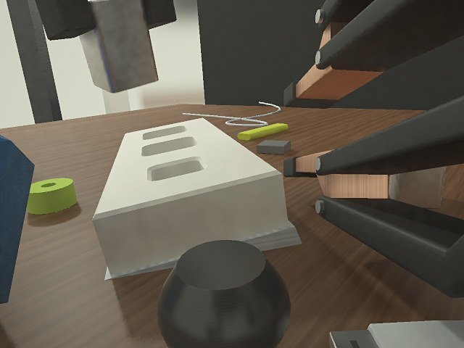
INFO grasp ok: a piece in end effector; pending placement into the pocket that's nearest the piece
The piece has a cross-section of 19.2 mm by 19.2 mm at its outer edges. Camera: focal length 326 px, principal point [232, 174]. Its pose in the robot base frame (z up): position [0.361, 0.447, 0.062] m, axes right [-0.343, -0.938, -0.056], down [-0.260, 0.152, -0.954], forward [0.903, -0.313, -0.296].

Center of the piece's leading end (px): [126, 82]
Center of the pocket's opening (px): [176, 167]
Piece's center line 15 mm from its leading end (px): [115, 40]
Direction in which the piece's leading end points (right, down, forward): [0.08, 0.84, 0.53]
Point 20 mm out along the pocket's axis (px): [165, 121]
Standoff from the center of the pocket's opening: 0.037 m
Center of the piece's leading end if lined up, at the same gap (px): [155, 77]
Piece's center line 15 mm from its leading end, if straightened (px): [115, 40]
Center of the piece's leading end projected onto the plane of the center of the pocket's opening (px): [150, 174]

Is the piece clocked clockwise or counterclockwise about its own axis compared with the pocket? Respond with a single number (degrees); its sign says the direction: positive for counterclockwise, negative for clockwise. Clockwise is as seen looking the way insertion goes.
25

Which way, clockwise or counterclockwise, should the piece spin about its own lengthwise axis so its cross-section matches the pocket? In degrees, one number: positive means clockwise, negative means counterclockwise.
25

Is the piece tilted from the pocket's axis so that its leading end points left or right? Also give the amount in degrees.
1 deg left

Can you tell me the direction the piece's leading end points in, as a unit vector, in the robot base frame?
[0.23, -0.11, -0.97]

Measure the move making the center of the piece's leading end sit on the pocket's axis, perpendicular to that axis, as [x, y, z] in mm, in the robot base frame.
[0.0, -11.0, 1.2]

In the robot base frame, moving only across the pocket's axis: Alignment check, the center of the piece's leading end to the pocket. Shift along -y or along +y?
-y

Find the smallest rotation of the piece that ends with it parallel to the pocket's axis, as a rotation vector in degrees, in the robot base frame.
[0, 14, -2]

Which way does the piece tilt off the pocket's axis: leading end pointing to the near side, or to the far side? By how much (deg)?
14 deg to the far side
